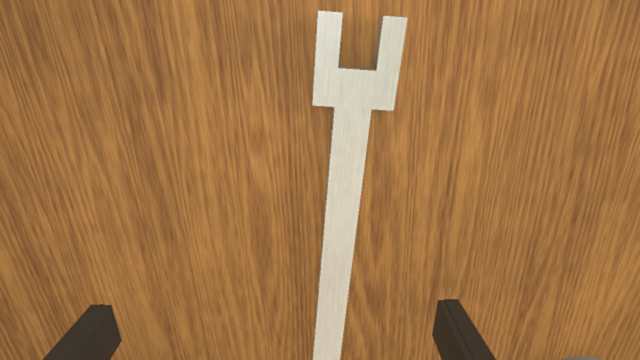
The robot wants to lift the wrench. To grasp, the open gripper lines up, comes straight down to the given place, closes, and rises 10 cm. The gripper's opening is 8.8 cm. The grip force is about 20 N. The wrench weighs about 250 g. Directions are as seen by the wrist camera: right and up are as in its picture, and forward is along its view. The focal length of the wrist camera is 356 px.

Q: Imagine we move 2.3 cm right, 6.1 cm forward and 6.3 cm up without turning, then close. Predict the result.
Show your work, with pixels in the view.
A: Open fingertips: (247, 127) and (442, 126)
Their height above the table: 0.4 cm
Way in: clear.
The fingers overlap it by 0.5 cm from their tips.
Width at the pads: 1.5 cm
Once gripped, the pads press on it head-on.
Weight: about 250 g
Center of mass: (341, 206), 4.1 cm horizontally from the middle of where it's gripped
The pads can hold that.
Answer: It's held firmly, and lifts cleanly.

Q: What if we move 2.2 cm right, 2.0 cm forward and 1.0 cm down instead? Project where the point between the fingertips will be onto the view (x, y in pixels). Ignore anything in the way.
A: (351, 327)

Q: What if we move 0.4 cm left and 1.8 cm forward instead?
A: (273, 298)

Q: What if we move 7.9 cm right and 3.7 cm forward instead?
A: (495, 281)

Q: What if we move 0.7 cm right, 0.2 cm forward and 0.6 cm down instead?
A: (303, 337)
